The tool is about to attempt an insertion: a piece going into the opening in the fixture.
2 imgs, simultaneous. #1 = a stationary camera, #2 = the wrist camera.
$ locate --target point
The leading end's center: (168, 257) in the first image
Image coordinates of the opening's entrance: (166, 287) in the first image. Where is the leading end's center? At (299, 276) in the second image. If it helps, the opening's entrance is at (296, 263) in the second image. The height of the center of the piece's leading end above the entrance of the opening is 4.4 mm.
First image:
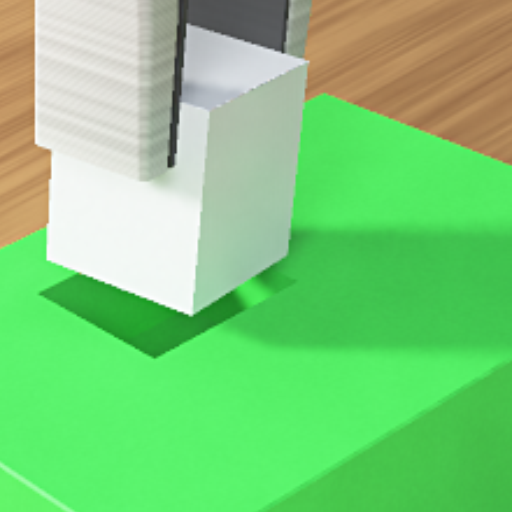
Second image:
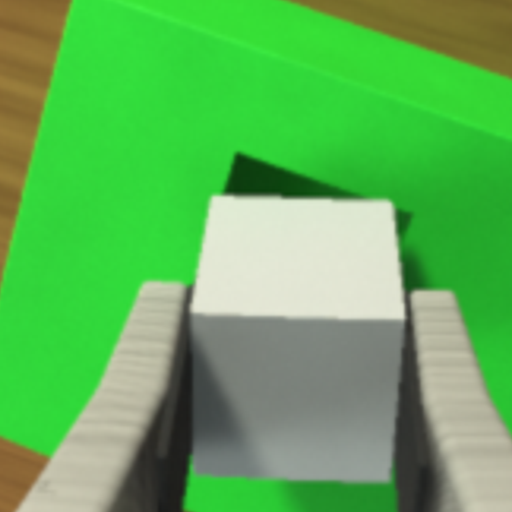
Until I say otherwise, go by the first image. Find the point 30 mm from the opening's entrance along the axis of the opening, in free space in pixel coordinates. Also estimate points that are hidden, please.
(143, 101)

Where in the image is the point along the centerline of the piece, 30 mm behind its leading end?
(183, 64)

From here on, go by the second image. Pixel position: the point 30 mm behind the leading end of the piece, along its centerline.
(294, 399)

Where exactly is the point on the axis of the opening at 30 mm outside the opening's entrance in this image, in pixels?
(257, 356)

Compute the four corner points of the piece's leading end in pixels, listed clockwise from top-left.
(211, 195), (391, 201), (381, 350), (212, 345)

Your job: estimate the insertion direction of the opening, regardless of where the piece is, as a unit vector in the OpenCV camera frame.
[0.18, -0.24, 0.95]

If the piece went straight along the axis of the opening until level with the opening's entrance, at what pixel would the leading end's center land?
(304, 264)

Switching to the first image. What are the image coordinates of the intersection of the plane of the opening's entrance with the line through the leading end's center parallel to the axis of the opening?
(171, 283)

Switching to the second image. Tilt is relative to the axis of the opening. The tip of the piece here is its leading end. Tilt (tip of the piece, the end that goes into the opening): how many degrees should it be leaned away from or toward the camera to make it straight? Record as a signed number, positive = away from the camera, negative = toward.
4°

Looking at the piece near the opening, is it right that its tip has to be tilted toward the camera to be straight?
No

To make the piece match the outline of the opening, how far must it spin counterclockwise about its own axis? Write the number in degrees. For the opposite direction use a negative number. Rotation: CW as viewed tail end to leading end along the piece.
-16

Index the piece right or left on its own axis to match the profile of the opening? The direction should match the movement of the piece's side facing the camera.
right

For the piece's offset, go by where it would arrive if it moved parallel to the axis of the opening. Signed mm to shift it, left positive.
1.1 mm

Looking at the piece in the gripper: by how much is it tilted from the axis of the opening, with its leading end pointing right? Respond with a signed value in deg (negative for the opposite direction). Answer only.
-10

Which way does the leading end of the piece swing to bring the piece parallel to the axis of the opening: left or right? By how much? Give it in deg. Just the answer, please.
right, 10 degrees

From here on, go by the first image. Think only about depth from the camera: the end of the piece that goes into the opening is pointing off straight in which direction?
Toward the camera

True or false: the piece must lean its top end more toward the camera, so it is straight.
True
